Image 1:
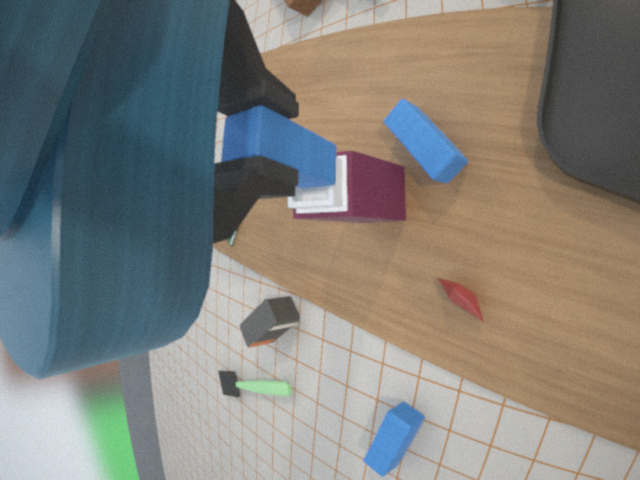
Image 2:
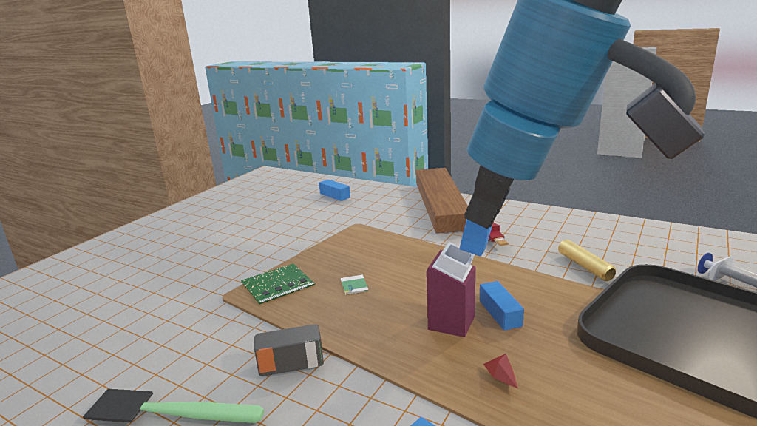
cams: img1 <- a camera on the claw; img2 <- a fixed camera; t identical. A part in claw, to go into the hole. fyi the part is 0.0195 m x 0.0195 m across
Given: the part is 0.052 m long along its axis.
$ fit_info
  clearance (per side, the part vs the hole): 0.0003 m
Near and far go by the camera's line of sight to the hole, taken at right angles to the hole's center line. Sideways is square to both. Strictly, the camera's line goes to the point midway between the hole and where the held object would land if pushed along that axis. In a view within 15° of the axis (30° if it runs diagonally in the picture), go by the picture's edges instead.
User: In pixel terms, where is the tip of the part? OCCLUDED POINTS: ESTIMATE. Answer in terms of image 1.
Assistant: (319, 167)
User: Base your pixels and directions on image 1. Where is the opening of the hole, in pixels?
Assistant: (309, 180)
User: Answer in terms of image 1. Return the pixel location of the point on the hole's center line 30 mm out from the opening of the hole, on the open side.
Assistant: (278, 170)
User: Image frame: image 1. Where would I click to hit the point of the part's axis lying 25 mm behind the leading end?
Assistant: (285, 153)
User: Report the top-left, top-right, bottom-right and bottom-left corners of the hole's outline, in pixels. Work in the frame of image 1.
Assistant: (292, 163), (328, 159), (328, 199), (292, 202)
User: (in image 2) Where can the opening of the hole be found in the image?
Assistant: (458, 254)
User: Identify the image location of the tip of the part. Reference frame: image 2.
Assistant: (472, 249)
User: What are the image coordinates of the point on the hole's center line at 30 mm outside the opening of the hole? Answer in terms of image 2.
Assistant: (470, 225)
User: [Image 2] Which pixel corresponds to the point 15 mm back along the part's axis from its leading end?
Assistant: (476, 233)
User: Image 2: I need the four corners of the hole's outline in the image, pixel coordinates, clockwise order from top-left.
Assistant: (450, 244), (471, 254), (465, 265), (443, 254)
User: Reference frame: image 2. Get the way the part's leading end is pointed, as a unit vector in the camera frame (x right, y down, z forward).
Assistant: [-0.16, 0.90, 0.40]
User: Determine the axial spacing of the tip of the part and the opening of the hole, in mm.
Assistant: 8.2
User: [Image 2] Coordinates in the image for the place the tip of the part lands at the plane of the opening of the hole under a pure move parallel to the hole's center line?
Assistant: (469, 256)
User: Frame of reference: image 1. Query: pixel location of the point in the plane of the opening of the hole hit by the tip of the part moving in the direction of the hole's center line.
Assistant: (326, 170)
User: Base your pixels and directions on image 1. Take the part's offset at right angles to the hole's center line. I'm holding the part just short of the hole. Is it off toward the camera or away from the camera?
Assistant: It's off toward the camera.
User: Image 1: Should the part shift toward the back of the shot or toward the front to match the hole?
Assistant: Toward the back
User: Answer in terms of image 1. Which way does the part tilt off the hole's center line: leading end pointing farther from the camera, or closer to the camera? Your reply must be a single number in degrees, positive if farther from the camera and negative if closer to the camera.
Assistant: -9
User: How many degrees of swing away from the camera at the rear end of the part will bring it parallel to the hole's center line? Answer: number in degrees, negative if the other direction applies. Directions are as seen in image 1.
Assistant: -9
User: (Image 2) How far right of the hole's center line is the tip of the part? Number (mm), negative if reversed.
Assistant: 9.2
